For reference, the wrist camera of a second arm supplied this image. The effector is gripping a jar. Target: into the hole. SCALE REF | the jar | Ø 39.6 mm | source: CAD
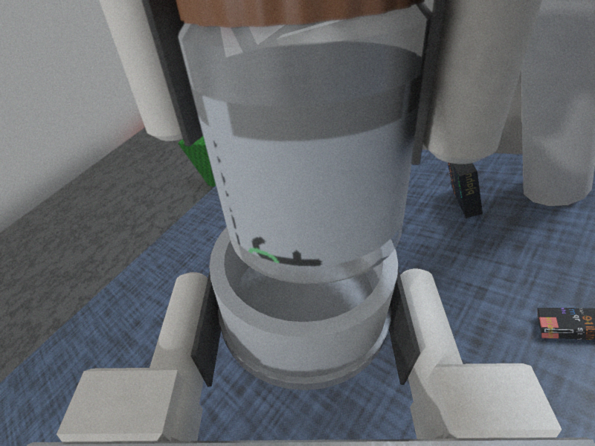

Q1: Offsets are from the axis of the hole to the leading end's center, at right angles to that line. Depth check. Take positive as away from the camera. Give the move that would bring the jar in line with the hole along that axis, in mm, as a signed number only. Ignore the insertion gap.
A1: +3.5
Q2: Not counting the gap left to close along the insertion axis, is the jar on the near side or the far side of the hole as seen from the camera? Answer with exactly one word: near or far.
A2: near
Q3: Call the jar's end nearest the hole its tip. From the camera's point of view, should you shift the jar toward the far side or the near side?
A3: The far side
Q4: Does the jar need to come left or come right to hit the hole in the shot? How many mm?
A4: Left, 3.0 mm
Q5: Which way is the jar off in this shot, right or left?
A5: It's off to the right.
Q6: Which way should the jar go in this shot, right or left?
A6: It should go left.
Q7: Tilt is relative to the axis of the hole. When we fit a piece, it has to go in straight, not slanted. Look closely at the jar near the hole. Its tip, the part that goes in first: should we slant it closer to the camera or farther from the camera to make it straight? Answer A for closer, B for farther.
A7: B
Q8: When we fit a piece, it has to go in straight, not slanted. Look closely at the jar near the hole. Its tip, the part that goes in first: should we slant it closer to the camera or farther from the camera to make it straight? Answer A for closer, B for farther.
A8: B
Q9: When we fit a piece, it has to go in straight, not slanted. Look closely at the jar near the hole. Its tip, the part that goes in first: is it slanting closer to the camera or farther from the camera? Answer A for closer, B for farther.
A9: A
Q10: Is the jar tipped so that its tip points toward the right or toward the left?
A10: Its tip points toward the right.
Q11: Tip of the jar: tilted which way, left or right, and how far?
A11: 3° to the right
